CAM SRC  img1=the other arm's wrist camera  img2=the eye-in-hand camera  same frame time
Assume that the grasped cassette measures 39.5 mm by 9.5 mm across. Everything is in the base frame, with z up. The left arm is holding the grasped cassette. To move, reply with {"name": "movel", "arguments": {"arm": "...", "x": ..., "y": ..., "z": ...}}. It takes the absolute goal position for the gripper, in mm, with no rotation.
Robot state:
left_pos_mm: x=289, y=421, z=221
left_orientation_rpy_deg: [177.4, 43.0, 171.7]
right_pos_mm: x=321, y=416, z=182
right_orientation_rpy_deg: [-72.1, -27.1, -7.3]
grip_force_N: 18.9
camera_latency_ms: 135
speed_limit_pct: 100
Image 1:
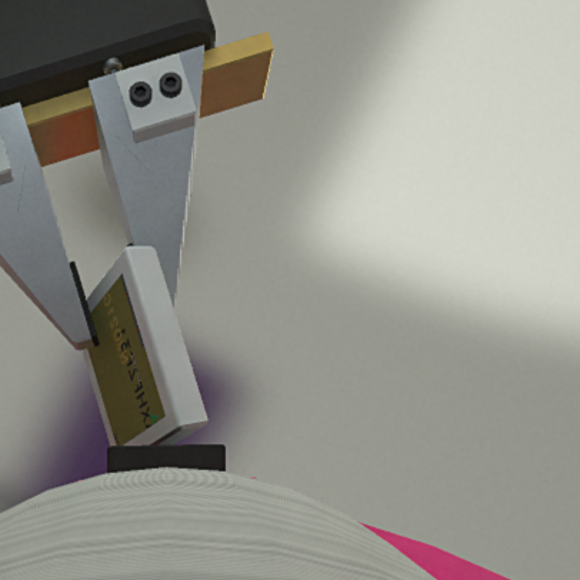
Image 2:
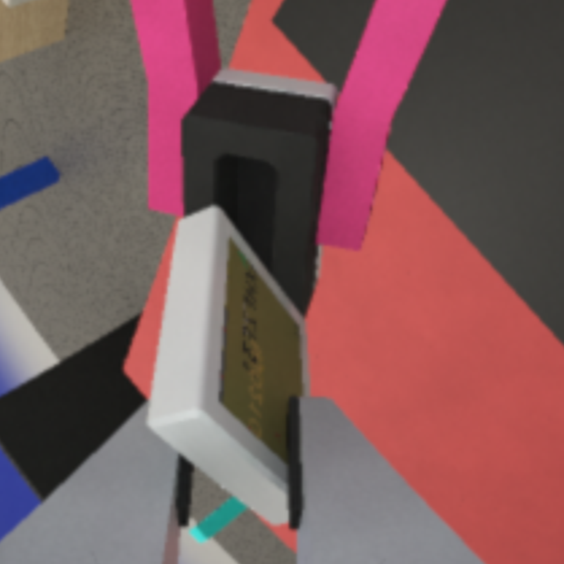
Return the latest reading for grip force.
18.9 N
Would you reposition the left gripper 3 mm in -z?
{"name": "movel", "arguments": {"arm": "left", "x": 289, "y": 421, "z": 218}}
